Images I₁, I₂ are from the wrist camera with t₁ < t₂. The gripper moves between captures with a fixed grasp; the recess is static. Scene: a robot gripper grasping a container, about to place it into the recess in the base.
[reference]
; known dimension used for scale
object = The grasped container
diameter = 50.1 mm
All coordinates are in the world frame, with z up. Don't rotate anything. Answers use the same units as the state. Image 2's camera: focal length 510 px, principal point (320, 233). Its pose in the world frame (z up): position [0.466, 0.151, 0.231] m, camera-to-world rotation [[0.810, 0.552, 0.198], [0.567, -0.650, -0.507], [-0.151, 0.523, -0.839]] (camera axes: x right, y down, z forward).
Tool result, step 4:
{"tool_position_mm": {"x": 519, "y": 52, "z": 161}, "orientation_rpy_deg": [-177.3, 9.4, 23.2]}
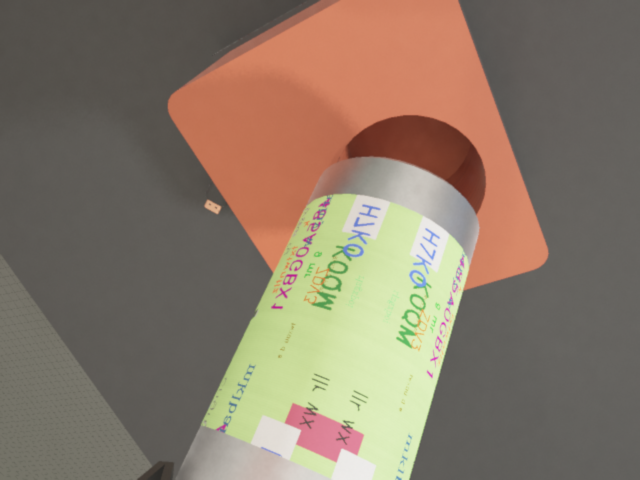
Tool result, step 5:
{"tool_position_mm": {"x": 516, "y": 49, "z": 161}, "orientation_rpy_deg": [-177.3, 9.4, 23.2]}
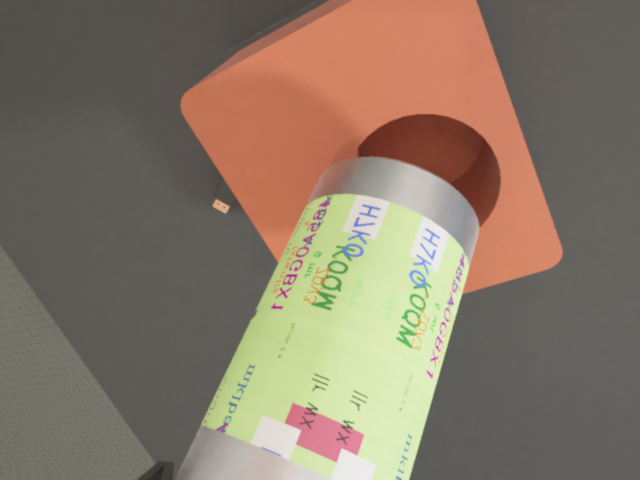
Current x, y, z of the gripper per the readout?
{"x": 516, "y": 49, "z": 161}
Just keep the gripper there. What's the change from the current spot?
{"x": 0, "y": 0, "z": 0}
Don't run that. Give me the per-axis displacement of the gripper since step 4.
{"x": -3, "y": -3, "z": 0}
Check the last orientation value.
[-177.3, 9.4, 23.2]
